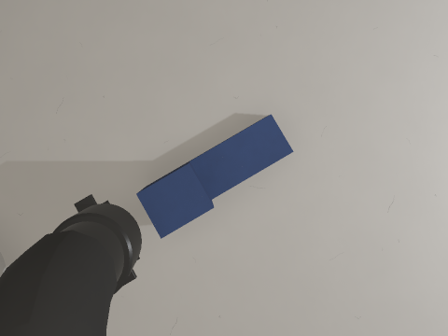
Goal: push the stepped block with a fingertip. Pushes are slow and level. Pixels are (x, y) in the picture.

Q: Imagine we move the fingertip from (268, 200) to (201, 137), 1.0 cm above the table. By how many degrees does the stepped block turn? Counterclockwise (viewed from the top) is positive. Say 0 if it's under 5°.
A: 52
